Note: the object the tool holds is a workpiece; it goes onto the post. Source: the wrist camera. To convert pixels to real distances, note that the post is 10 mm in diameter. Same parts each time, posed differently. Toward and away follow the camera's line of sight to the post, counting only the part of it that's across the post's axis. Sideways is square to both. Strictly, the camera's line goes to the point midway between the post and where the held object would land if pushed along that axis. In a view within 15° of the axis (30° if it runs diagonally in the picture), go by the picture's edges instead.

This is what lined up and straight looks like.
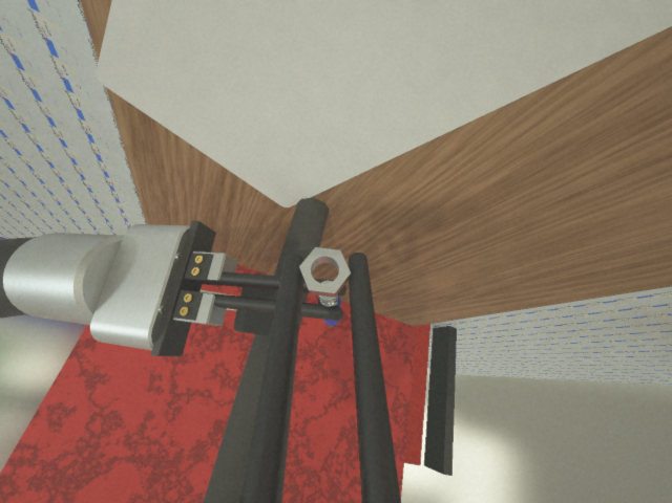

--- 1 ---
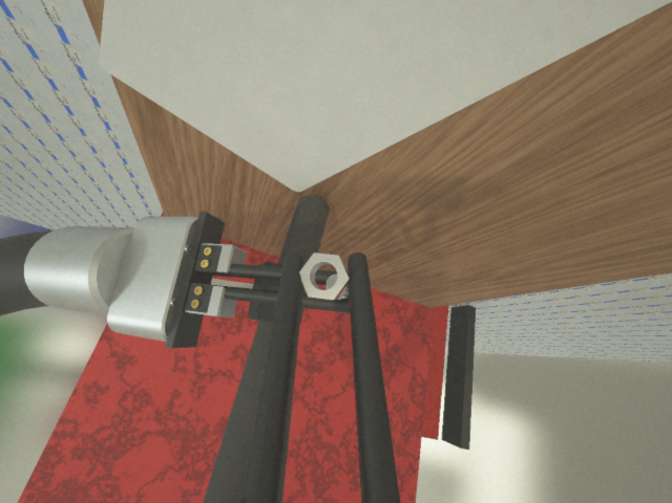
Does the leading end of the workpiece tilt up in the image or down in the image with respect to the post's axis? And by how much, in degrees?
5.7° up
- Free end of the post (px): (336, 284)

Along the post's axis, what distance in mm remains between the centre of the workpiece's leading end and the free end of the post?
Hard to tell when looking along the axis: probably 18 to 32 mm. A look from the side would help.

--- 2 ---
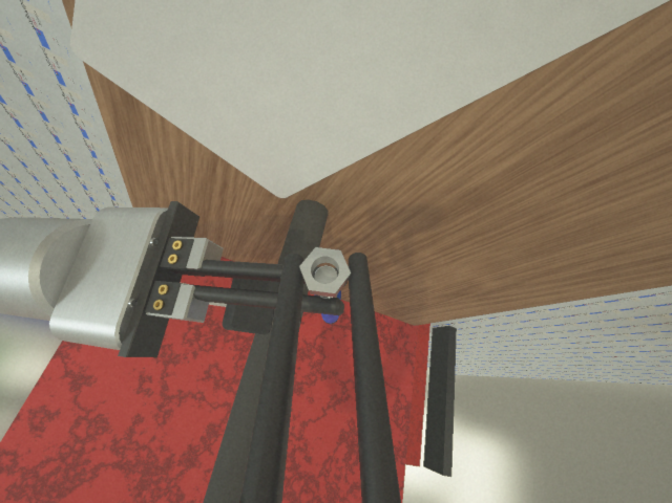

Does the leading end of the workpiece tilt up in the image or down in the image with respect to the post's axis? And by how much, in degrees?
0.0°
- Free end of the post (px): (325, 277)

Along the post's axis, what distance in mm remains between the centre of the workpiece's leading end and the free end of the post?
Hard to tell when looking along the axis: probably 0 to 12 mm. A look from the side would help.

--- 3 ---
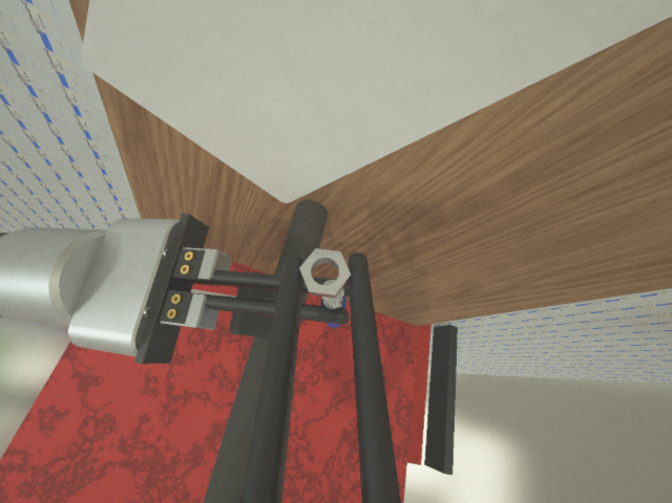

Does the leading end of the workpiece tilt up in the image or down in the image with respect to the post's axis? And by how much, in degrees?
2.0° up
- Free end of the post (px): (332, 290)

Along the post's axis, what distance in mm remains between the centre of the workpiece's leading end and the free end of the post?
Hard to tell when looking along the axis: probably 8 to 21 mm. A look from the side would help.

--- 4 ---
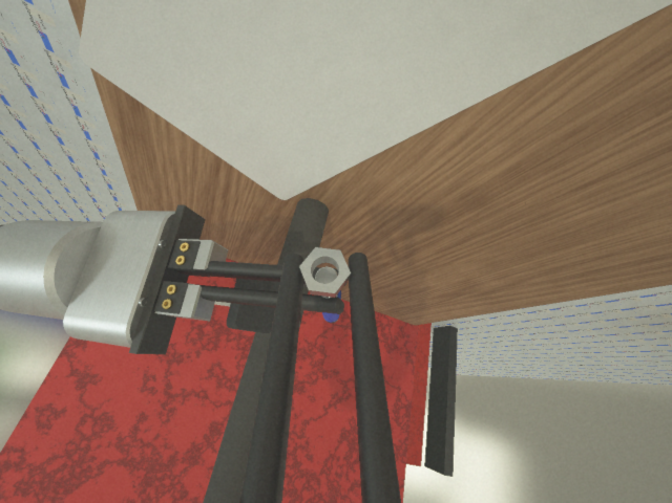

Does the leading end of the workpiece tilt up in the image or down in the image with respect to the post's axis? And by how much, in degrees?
0.0°
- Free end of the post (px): (326, 277)

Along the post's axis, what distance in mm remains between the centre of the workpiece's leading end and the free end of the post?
Hard to tell when looking along the axis: probably 6 to 20 mm. A look from the side would help.

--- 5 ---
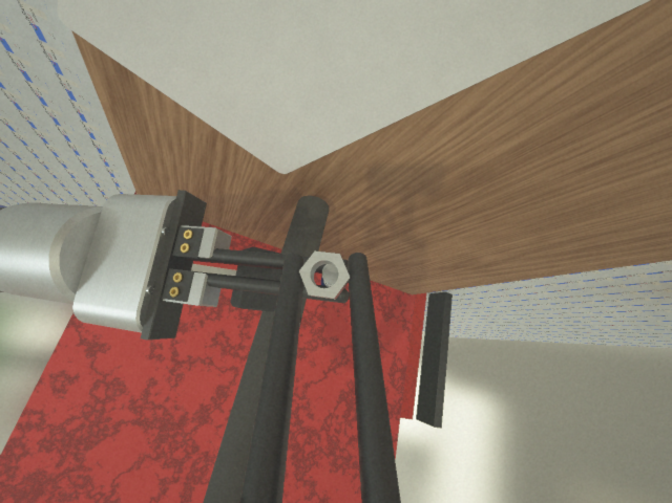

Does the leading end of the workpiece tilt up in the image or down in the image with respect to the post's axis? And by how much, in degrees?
0.2° up
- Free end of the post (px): (333, 273)

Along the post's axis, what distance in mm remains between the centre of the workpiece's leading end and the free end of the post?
Hard to tell when looking along the axis: probably 7 to 20 mm. A look from the side would help.

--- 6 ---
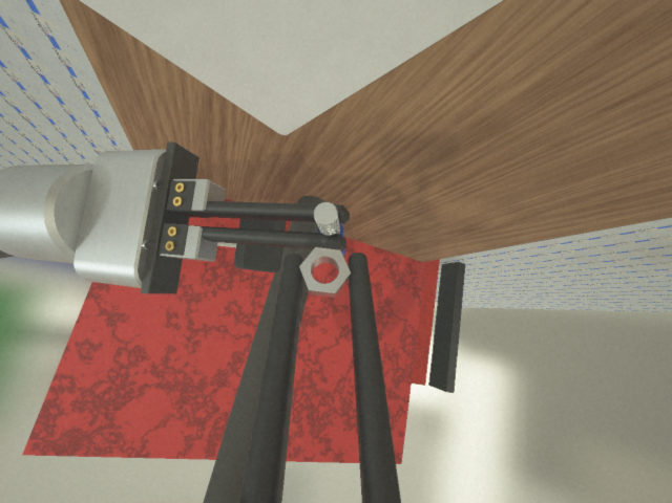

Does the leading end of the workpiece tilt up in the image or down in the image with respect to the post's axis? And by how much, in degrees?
11.6° down
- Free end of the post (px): (325, 213)

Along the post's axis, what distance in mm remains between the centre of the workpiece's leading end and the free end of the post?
Hard to tell when looking along the axis: probably 0 to 11 mm. A look from the side would help.

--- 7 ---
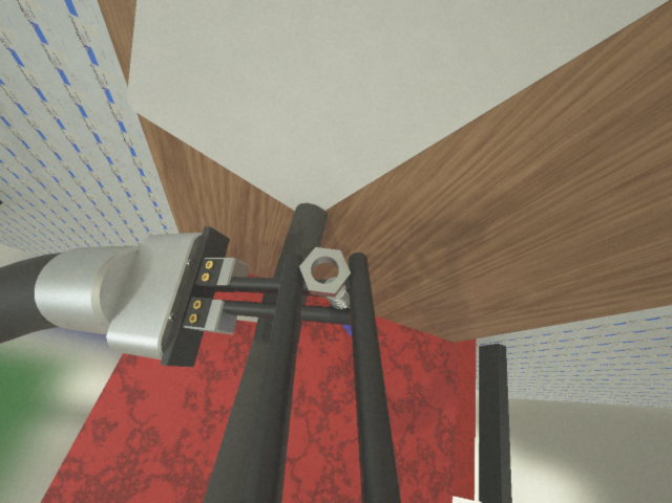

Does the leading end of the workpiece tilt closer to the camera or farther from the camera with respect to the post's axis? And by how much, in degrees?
6.4° farther
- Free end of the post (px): (334, 287)
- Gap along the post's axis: 14.3 mm
